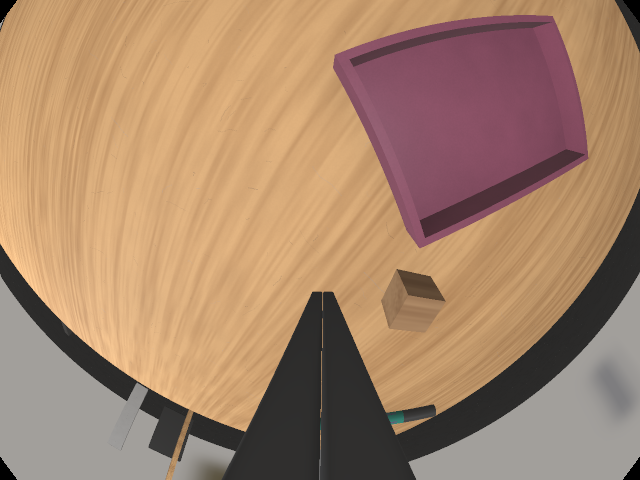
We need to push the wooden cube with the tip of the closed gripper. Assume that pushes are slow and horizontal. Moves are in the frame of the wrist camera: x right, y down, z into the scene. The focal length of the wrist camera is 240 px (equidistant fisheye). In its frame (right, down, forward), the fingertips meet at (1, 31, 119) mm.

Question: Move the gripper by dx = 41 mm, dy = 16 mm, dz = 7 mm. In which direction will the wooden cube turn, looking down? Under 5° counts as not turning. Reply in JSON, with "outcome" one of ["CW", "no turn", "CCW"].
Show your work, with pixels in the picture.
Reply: The push goes from (322, 301) to (395, 323).
In the picture, it goes mostly right.
The center of mass is at (411, 301). Projected to the push's height, it's at (415, 310).
The push's line passes below the center of mass.
Pushing right, below the center of mass, turns it counterclockwise.
Answer: {"outcome": "CCW"}

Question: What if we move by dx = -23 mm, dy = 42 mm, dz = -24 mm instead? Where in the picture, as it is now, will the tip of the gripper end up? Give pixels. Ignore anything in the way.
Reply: (274, 394)
